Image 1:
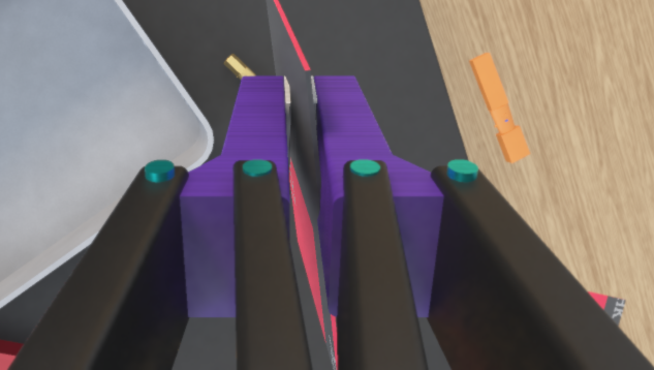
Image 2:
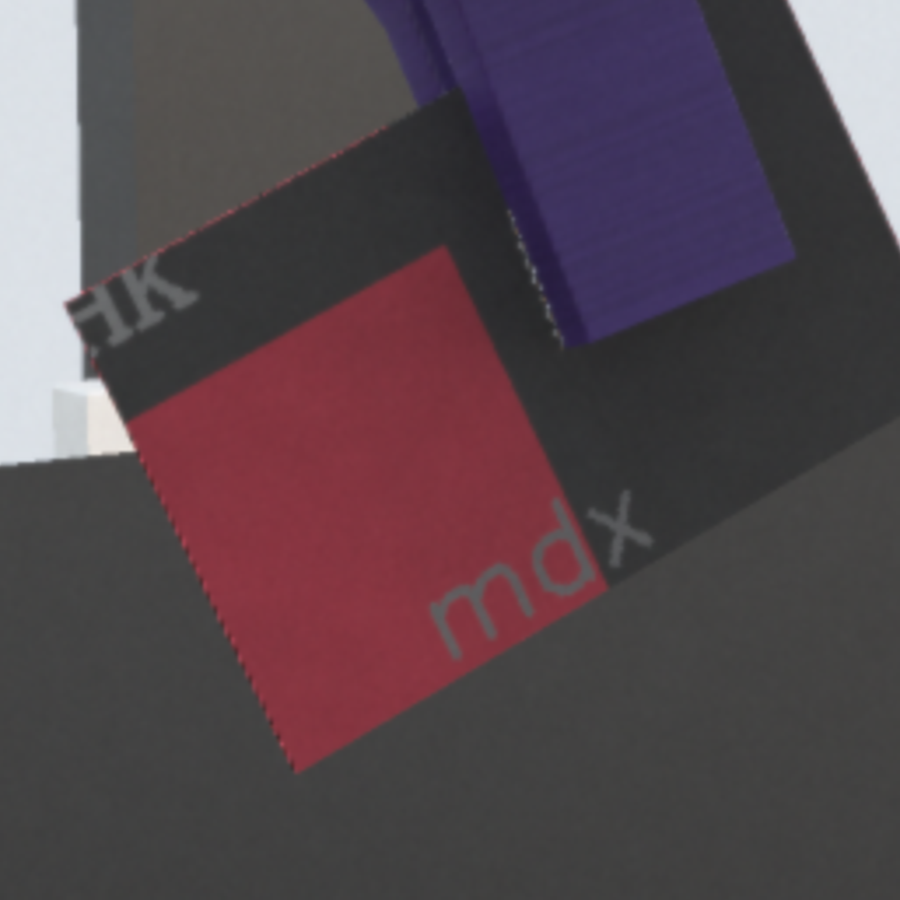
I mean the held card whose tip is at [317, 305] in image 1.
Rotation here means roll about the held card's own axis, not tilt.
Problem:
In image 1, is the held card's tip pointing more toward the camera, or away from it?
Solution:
away

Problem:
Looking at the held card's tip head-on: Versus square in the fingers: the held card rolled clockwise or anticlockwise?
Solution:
clockwise

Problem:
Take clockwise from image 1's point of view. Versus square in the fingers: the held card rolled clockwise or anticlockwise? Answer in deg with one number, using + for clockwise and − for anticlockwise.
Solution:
-9

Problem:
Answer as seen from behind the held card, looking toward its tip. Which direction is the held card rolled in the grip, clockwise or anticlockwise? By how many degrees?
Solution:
9 deg anticlockwise

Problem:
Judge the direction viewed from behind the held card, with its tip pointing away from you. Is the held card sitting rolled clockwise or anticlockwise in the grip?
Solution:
anticlockwise
